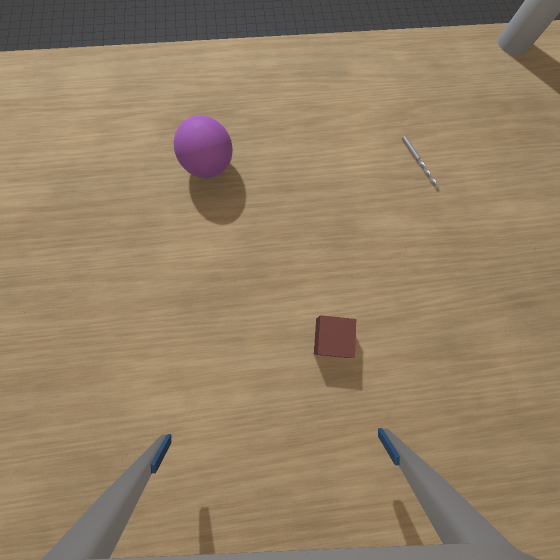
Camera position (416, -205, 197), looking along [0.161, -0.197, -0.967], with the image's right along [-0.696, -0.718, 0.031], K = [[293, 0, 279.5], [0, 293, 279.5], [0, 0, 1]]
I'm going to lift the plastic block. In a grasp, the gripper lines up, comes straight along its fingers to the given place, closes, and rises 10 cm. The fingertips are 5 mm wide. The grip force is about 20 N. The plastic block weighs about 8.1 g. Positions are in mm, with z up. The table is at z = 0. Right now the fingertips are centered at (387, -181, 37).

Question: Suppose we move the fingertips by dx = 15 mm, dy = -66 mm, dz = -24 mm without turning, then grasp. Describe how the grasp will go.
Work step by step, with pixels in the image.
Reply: Open fingertips: (252, 326) and (414, 324)
Their height above the table: 13 mm
Way in: clear.
The fingers overlap it by 6 mm from their tips.
Width at the pads: 22 mm
Once gripped, the pads press on it about 5° from head-on.
Weight: about 8.1 g
Center of mass: (334, 337)
The pads can hold that.
Answer: It's held firmly, and lifts cleanly.
